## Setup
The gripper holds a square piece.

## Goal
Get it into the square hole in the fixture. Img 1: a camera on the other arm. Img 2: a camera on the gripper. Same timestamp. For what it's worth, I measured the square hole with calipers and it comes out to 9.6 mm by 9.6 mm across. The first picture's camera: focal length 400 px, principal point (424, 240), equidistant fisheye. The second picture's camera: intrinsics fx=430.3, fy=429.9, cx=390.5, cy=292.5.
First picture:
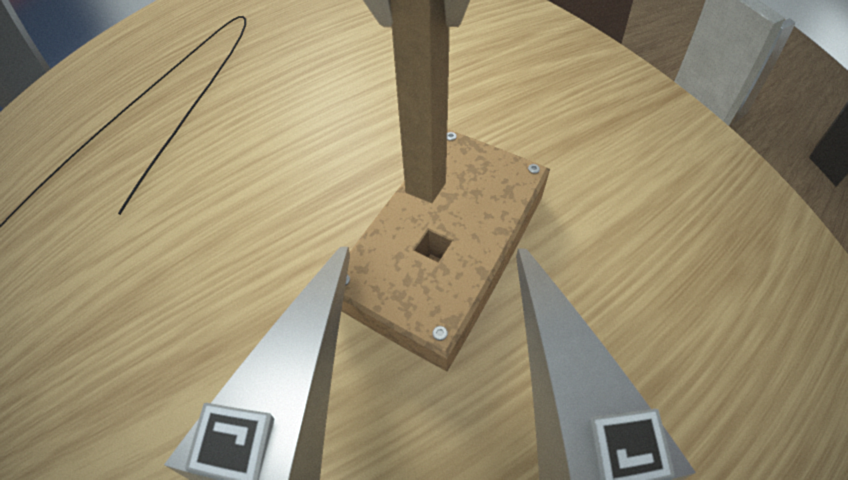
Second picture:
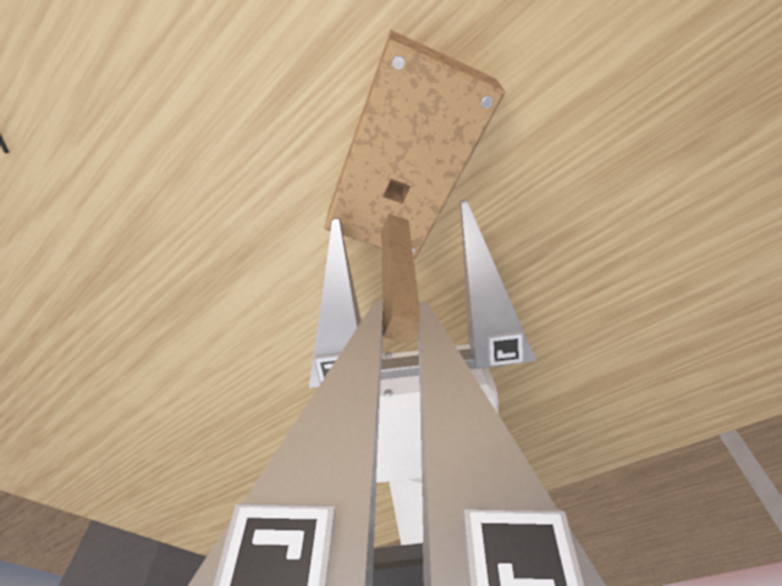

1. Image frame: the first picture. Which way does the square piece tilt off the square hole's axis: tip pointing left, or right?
left
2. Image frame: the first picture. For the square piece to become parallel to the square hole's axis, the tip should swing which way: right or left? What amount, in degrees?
right, 2°
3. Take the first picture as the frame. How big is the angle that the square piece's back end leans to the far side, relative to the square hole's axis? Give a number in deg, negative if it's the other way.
3
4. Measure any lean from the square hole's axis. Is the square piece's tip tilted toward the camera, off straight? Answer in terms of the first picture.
Yes.
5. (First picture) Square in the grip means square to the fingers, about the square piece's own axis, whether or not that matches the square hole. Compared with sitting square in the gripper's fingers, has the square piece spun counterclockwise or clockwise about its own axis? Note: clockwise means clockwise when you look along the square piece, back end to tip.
clockwise
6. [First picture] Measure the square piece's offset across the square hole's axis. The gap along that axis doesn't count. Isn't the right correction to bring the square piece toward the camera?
Yes
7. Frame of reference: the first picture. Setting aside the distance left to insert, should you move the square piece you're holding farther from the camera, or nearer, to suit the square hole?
Nearer
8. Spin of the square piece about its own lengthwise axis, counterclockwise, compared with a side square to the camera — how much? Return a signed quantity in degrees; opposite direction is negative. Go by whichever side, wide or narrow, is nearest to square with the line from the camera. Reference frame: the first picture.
-29
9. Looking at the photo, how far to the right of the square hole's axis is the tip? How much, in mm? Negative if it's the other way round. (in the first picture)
-0.8
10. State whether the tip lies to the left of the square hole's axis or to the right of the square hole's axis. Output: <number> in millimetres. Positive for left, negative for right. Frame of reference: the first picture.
0.8
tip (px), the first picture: (425, 188)
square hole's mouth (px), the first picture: (433, 245)
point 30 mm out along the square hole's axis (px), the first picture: (428, 190)
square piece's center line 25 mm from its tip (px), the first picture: (423, 118)
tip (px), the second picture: (394, 225)
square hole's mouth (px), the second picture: (397, 192)
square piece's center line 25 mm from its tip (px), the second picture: (397, 260)
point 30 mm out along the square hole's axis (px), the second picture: (397, 228)
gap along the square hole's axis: 29.9 mm
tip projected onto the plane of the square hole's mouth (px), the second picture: (394, 190)
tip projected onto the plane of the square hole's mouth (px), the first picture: (430, 242)
